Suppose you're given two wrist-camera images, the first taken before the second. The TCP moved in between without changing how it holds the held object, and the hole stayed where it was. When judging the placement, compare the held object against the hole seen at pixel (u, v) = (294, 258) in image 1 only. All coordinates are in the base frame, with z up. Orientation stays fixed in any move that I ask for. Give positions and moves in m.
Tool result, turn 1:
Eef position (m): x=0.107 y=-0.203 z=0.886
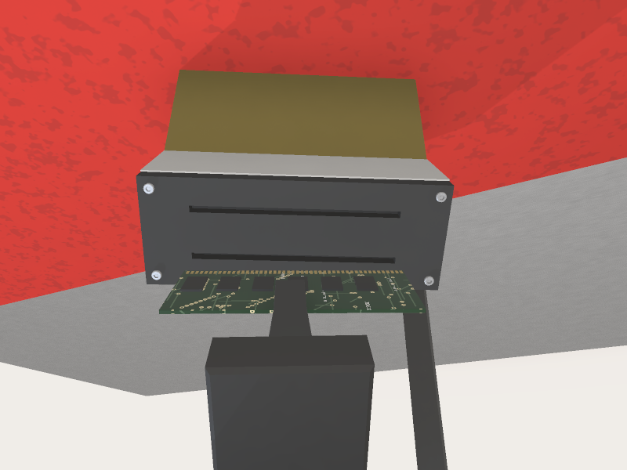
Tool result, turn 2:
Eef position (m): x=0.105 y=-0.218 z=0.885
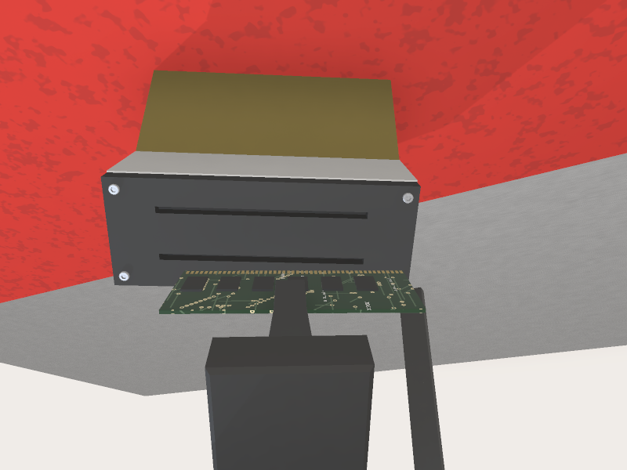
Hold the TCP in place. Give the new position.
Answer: x=0.105 y=-0.218 z=0.885
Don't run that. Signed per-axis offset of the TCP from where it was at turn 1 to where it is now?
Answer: x=-0.002 y=-0.015 z=-0.001
